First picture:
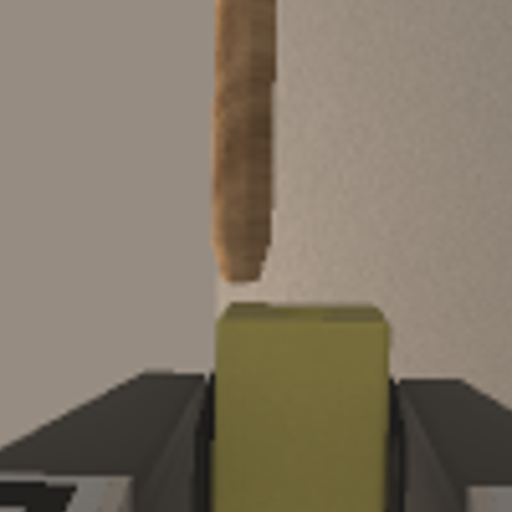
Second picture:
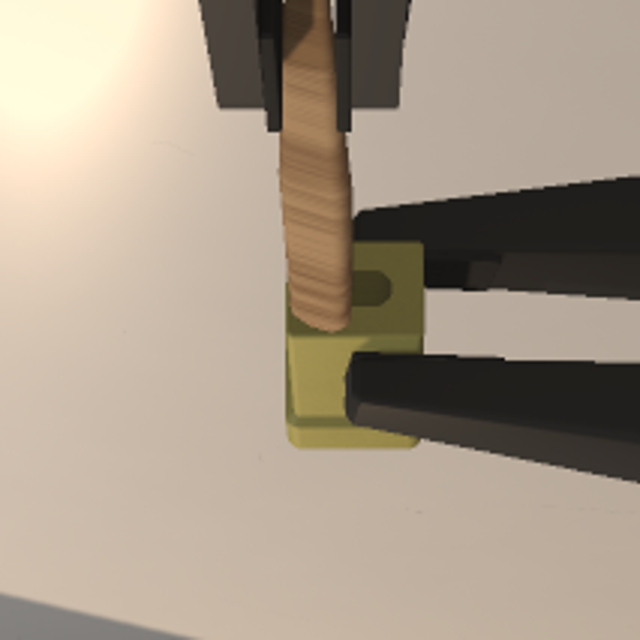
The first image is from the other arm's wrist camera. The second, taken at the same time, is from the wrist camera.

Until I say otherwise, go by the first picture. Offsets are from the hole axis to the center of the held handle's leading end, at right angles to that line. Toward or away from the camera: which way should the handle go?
Toward the camera
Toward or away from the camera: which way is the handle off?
Away from the camera
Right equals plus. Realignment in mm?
5.7 mm
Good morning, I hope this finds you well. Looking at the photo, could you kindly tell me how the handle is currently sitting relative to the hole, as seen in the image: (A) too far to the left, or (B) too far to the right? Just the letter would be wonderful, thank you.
A
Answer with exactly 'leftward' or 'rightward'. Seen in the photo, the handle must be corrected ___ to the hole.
rightward
